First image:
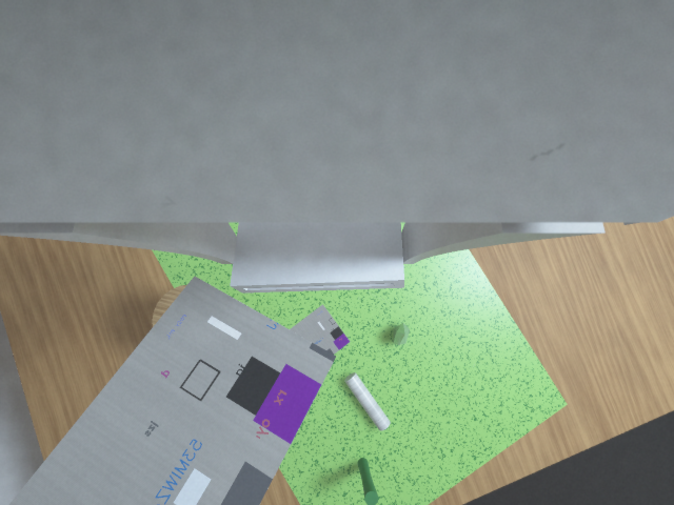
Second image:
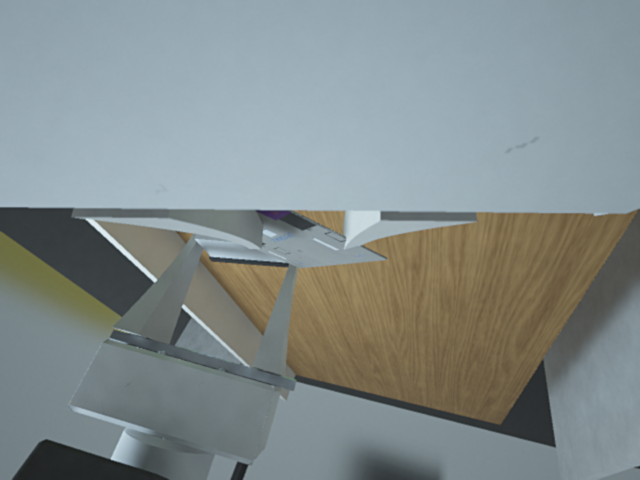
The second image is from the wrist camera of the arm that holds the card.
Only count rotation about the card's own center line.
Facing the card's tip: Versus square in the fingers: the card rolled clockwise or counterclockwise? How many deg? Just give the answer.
Counterclockwise, 20 degrees
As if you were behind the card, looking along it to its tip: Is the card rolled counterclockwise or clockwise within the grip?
Clockwise
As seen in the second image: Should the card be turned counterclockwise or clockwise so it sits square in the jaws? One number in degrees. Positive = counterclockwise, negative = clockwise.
20
